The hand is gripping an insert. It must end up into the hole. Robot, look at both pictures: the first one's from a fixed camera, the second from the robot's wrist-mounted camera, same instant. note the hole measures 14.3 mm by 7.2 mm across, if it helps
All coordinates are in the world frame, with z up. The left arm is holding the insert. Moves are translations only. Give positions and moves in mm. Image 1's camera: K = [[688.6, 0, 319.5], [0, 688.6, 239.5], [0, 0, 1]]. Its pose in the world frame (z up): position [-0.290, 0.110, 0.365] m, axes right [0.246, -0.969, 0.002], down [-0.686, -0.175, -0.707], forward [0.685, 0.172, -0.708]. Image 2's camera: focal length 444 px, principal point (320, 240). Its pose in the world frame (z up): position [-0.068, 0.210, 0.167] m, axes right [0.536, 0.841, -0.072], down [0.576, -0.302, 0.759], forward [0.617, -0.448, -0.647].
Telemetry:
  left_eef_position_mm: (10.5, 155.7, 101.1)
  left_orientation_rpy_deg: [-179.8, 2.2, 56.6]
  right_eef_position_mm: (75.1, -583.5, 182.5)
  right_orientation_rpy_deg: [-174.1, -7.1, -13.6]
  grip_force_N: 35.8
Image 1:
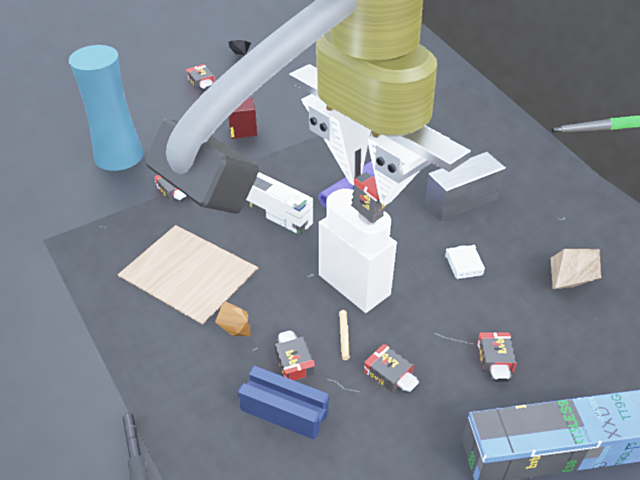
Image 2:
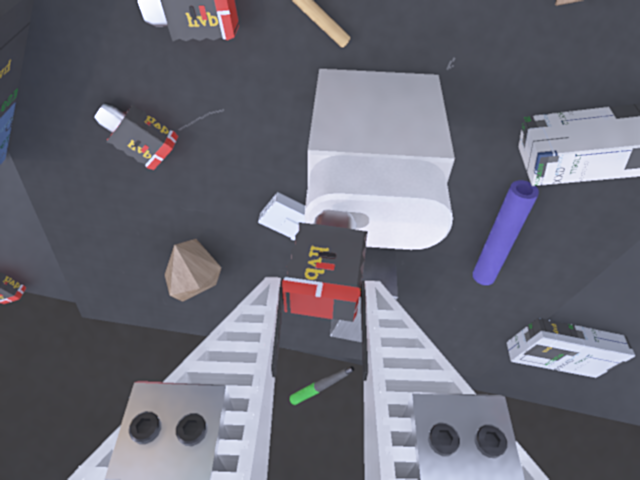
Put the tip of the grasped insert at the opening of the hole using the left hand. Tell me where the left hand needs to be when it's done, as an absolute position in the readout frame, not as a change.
(16.4, 155.6, 98.0)

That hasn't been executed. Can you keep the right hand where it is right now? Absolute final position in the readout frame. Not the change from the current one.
(75.1, -583.5, 182.5)
